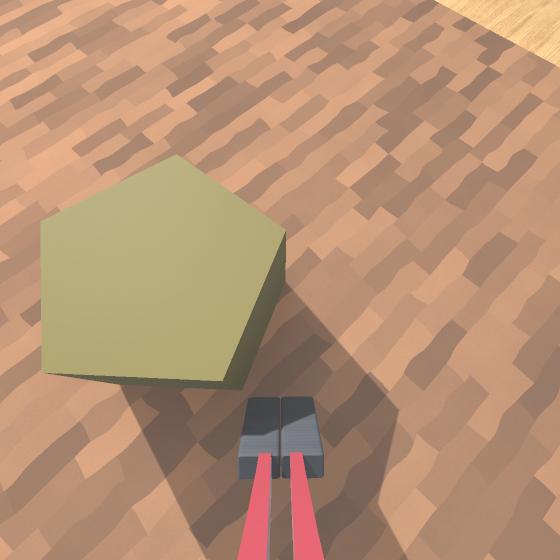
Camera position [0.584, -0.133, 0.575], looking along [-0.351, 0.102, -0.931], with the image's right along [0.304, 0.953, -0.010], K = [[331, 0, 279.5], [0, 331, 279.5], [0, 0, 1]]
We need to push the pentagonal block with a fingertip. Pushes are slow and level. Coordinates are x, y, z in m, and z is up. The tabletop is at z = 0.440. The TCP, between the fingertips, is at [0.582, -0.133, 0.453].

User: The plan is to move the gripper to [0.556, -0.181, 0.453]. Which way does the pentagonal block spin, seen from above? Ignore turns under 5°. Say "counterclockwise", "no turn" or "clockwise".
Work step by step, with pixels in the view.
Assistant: The push goes from [280, 406] to [131, 373].
In the view, it goes mostly left.
The center of mass is at [176, 287]. Projected to the push's height, it's at [184, 295].
The push's line passes below the center of mass.
Pushing left, below the center of mass, turns it clockwise.
Answer: clockwise

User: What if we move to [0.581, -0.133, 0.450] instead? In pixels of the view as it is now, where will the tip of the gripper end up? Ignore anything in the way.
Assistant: [279, 401]

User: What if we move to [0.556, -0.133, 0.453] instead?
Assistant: [259, 335]
